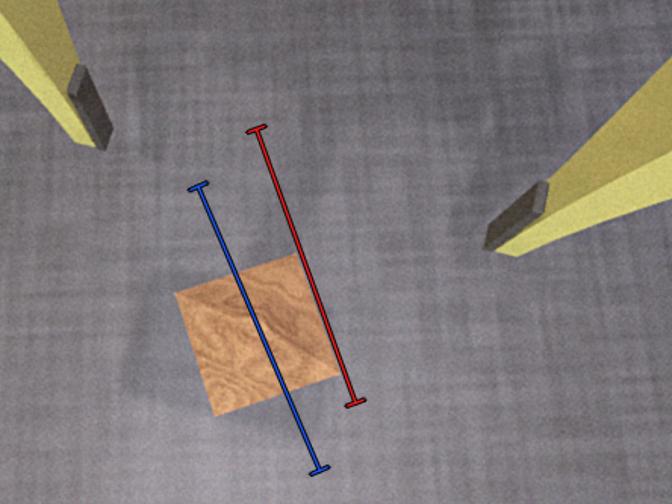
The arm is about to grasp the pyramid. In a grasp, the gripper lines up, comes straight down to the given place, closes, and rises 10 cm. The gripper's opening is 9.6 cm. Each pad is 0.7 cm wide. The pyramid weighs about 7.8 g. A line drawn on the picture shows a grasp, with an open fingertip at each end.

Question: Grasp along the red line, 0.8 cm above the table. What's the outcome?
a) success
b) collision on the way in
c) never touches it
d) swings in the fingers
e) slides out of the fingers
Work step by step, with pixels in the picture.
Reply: Open fingertips: (256, 129) and (355, 402)
Way in: clear.
Between the pads: nothing. They close 0.5 cm short of it.
Answer: c
